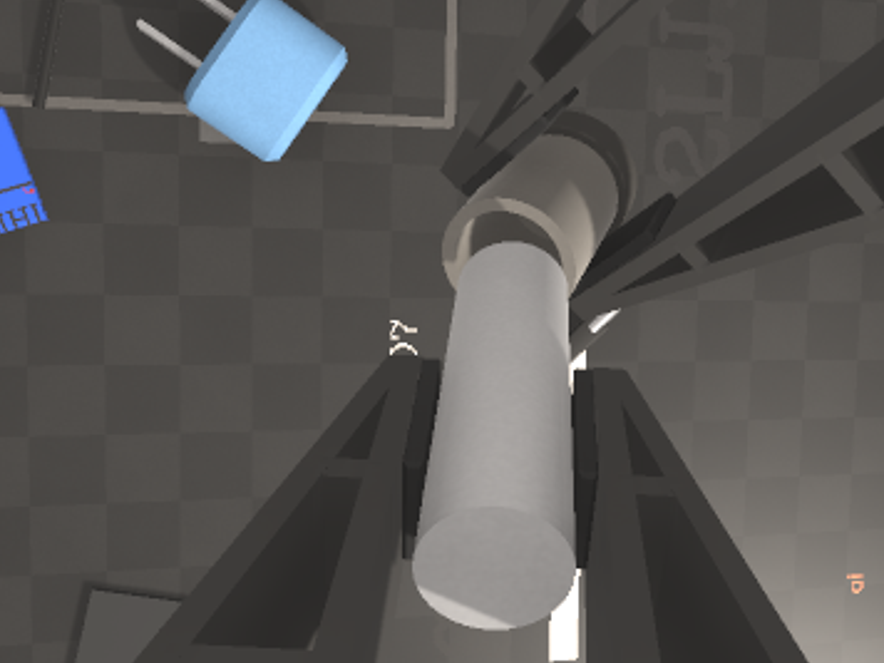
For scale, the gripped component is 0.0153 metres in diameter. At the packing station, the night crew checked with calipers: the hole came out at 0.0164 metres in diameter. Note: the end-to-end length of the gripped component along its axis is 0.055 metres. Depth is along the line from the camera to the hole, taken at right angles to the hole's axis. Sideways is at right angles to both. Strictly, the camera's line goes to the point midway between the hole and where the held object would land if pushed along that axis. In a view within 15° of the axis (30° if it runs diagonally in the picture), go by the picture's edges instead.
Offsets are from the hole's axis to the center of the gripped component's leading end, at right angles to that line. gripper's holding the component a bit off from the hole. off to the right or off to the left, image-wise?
to the right
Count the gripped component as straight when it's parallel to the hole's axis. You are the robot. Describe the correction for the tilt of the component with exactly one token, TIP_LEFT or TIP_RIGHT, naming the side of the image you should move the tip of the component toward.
TIP_RIGHT
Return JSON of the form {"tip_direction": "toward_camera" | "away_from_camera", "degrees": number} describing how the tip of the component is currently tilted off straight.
{"tip_direction": "away_from_camera", "degrees": 9}
